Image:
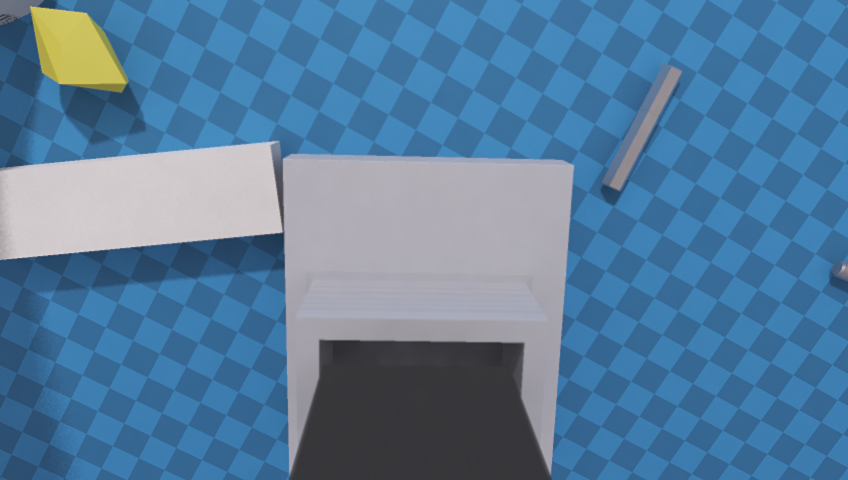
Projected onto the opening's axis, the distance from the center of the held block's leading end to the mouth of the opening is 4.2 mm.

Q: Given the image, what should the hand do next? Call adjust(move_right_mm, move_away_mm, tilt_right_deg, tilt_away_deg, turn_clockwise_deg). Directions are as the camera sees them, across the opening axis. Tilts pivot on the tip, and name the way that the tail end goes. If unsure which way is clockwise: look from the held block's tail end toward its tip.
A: adjust(1.2, -0.8, 0, 0, 0)
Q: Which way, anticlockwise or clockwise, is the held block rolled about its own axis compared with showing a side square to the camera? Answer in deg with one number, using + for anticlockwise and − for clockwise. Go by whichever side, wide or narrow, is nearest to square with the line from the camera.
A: -3
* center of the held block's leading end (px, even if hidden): [415, 427]
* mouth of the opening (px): [420, 414]
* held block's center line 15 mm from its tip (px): [416, 466]
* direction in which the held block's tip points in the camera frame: [-0.03, -0.22, 0.98]
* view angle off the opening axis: 28°
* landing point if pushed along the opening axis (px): [414, 418]
